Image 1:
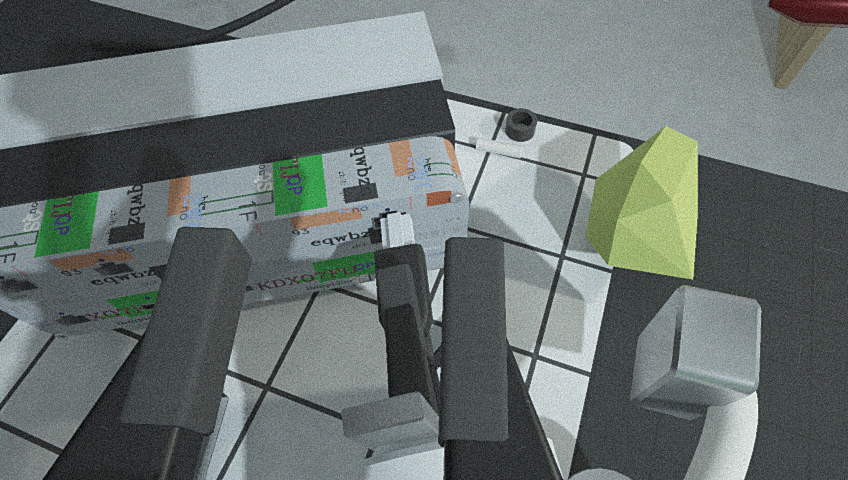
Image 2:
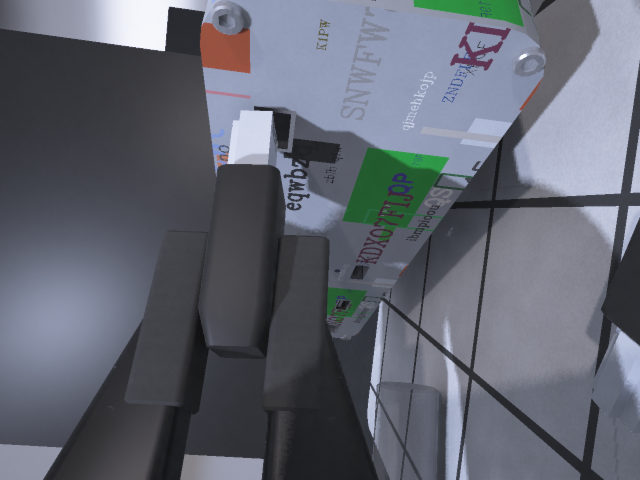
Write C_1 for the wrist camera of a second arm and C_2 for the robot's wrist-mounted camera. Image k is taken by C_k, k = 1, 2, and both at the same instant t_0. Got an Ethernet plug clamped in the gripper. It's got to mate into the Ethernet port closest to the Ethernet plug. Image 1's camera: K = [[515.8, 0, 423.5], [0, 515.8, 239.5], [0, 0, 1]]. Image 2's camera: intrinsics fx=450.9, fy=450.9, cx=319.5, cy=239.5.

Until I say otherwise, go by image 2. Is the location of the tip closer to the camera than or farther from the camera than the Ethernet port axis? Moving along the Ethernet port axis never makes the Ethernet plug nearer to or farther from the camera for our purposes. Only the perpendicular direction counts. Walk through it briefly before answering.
Image 2: tip at (260, 127), Ethernet port at (274, 130)
Image 1: tip at (396, 219), Ethernet port at (389, 220)
Let g be the gap along the axis, d the offset away from image 2's camera, and s the offset to the right in image 2
s ≈ -3.1 mm
In image 2 it looks -0.3 mm out along the axis: 0.75 g + 0.66 d + 0.01 s = -0.3
In image 1 it looks 2.9 mm across the axis (right is positive): -1.0 d - 0.07 s = 2.9
Solving: g = 2.0 mm, d = -2.7 mm
Answer: closer
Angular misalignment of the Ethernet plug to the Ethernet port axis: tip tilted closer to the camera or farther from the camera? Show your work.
Tip at (260, 127)
30 mm back along its center line: (247, 255)
If it were straight, that would be at (243, 249)
The difference has a component of 5.3 px farther from the camera
At about 2.27 px/mm, that's 5.3 / 2.27 = 2.3 mm
Its tail end leans asin(2.3 / 30) = 4° that way, so its tip points closer to the camera
Answer: closer
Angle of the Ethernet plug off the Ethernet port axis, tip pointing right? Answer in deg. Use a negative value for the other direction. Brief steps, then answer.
Tip at (260, 127)
30 mm back along its center line: (247, 255)
If it were straight, that would be at (243, 249)
The difference has a component of 5.2 px right
At about 5.33 px/mm, that's 5.2 / 5.33 = 1.0 mm
Its tail end leans asin(1.0 / 30) = 2° that way, so its tip points left
Answer: -2
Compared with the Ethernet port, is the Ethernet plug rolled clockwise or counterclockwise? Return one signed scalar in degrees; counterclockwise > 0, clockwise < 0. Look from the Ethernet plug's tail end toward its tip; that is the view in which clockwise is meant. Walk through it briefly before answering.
Across its tip, its midline runs from (240, 127) to (280, 127)
Matched to the Ethernet port, that would run from (240, 125) to (280, 129)
So it's rolled about 8° counterclockwise
Answer: 8
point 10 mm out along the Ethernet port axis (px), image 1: (393, 241)
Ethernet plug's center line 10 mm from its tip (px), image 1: (398, 241)
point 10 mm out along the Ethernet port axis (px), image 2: (269, 166)
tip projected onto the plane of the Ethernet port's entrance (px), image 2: (261, 120)
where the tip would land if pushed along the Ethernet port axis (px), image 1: (395, 215)
